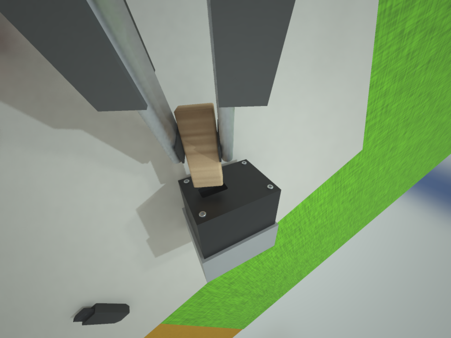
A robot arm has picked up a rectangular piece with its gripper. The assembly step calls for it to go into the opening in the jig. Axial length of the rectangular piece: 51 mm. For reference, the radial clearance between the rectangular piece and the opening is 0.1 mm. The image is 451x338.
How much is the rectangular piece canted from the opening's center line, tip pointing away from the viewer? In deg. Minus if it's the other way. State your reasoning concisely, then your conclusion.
If it were straight, the rectangular piece would be seen about 51° from end-on
It's seen about 49° from end-on
Its tail end leans 51 - 49 = 2° toward the viewer, so its tip points away from the viewer
Answer: +2

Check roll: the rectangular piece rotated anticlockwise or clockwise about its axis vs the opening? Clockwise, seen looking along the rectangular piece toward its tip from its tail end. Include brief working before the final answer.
Across its tip, its midline runs from (195, 183) to (222, 181)
Matched to the opening, that would run from (196, 187) to (221, 177)
So it's rolled about 25° clockwise
Answer: clockwise

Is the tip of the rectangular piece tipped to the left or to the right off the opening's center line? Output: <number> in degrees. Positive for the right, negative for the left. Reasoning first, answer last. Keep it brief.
Tip at (208, 182)
50 mm back along its center line: (194, 109)
If it were straight, that would be at (199, 107)
The difference has a component of 4.7 px to the left
At about 1.96 px/mm, that's 4.7 / 1.96 = 2.4 mm
Its tail end leans asin(2.4 / 50) = 3° that way, so its tip points to the right
Answer: +3

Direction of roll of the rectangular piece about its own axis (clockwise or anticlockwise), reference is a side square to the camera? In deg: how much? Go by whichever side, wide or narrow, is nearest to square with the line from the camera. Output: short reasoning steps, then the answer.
Across its tip, its midline runs from (195, 183) to (222, 181)
Square to the camera, that would run from (195, 184) to (222, 179)
So it's rolled about 11° clockwise
Answer: clockwise, 11°

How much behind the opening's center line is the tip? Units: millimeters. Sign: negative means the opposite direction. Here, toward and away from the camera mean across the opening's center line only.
-0.8
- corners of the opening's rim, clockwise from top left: (197, 189), (222, 180), (228, 188), (202, 198)
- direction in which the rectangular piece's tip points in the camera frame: [0.08, 0.80, 0.60]
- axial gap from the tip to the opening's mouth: 7.5 mm
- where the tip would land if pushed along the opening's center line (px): (209, 190)
